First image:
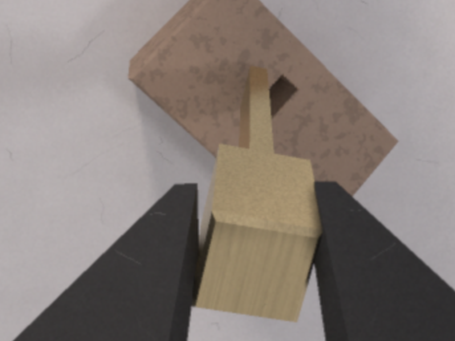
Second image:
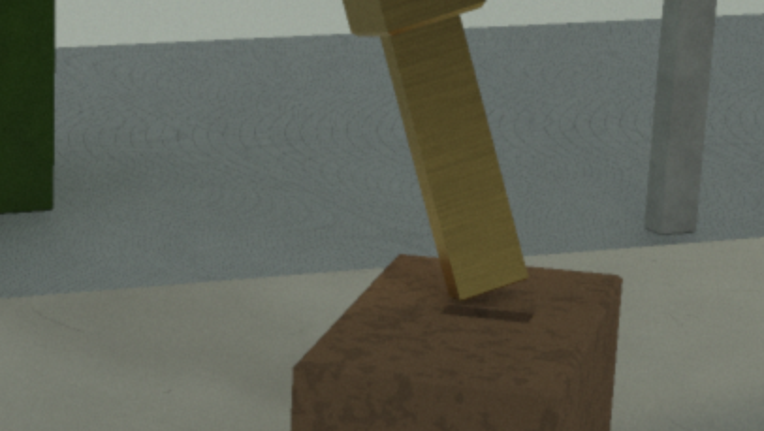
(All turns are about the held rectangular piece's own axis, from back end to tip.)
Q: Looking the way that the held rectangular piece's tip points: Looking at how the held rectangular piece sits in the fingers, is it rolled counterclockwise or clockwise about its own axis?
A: clockwise
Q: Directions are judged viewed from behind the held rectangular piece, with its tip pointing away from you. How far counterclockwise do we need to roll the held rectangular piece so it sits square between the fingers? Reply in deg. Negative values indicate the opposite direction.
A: 12.3
